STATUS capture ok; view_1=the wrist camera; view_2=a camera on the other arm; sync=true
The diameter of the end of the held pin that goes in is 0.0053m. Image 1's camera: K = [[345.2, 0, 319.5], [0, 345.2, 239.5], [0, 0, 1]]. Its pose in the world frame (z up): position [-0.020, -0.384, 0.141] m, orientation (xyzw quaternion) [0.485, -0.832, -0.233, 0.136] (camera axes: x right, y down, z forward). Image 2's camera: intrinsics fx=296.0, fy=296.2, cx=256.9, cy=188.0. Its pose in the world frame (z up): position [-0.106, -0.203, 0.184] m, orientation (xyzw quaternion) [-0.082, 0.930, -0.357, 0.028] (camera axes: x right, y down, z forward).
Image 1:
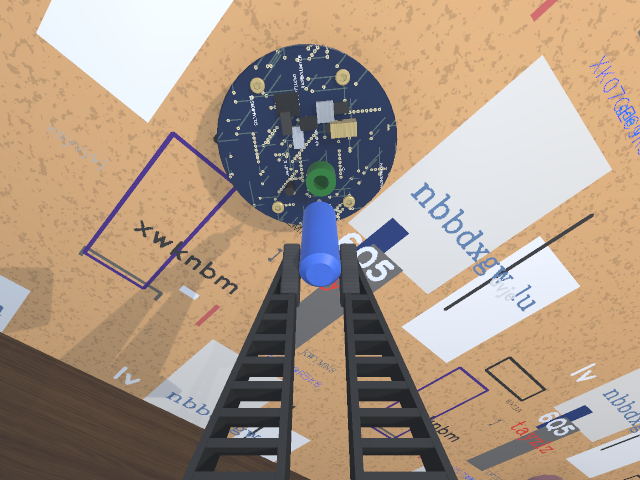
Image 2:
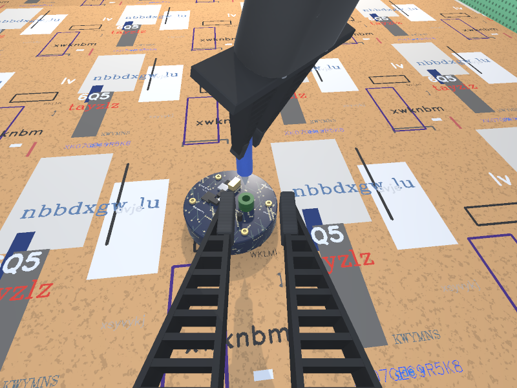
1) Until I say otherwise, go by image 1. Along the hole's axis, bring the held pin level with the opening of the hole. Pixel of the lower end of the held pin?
(319, 183)
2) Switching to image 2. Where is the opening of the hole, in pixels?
(246, 198)
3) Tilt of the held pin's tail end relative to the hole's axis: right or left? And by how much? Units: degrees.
0°
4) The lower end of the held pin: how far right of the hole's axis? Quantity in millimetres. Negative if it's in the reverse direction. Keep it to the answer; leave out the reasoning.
0
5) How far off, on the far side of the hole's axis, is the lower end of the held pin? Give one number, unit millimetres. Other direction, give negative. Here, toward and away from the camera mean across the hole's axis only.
-1
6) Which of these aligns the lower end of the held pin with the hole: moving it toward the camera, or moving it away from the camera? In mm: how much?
away, 1 mm
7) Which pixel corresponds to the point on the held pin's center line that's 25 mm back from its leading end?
(244, 160)
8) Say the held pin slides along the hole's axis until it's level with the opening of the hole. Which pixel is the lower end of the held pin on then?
(245, 199)
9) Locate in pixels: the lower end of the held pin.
(245, 184)
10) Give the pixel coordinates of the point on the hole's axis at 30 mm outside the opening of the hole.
(245, 172)
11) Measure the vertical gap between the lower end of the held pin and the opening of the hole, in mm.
17 mm
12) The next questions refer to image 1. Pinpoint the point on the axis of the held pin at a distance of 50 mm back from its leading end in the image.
(320, 274)
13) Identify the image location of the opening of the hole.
(321, 182)
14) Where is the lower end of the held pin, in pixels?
(319, 199)
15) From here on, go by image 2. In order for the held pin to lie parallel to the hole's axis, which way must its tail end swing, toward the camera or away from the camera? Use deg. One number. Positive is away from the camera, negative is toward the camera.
-1
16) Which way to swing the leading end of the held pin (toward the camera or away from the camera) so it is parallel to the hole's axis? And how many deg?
away, 1°
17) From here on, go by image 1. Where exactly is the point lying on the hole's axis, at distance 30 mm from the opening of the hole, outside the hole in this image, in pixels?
(321, 213)
